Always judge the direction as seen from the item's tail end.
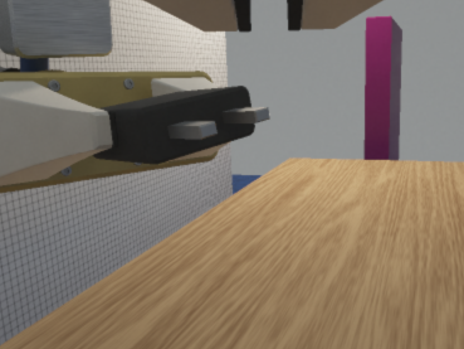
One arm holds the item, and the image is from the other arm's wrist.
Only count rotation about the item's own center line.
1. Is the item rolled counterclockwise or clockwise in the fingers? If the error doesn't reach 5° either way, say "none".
Clockwise
